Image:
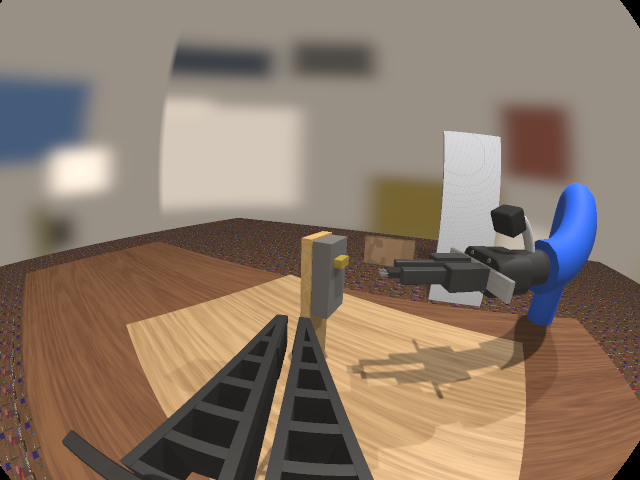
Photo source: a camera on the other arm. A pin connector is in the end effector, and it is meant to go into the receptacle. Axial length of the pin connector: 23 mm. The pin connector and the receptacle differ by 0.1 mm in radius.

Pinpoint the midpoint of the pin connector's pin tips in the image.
[379, 272]
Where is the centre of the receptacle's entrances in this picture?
[345, 262]
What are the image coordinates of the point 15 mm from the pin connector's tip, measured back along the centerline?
[394, 272]
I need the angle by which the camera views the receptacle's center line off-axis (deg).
71
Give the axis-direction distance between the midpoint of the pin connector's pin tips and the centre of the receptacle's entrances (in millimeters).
36.2
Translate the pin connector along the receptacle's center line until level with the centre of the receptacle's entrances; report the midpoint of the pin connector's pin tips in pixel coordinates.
[345, 266]
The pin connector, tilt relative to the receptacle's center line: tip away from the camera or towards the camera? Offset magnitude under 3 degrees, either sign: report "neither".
Towards
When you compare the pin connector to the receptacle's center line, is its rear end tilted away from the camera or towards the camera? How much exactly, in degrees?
23 degrees away
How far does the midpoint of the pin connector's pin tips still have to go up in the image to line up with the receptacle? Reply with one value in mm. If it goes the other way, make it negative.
4.1
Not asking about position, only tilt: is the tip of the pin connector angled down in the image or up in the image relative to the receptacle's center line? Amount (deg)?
8 degrees down
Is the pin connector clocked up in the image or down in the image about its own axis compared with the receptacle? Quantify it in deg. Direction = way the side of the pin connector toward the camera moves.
Unclear from this view: somewhere between 20 degrees up and 14 degrees down. I'd look again from closer, or from another side.
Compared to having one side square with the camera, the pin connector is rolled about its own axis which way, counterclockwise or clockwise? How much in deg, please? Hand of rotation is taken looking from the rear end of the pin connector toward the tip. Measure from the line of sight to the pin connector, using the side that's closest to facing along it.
Hard to tell from this view: probably between 2 degrees clockwise and 31 degrees counterclockwise. I'd look again from closer, or from another side.
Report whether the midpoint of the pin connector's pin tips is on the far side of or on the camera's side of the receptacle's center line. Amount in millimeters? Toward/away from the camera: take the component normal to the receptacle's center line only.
Unclear from this view: somewhere between 5.0 mm to the camera's side and 8.0 mm to the far side. A closer look or another angle would help.
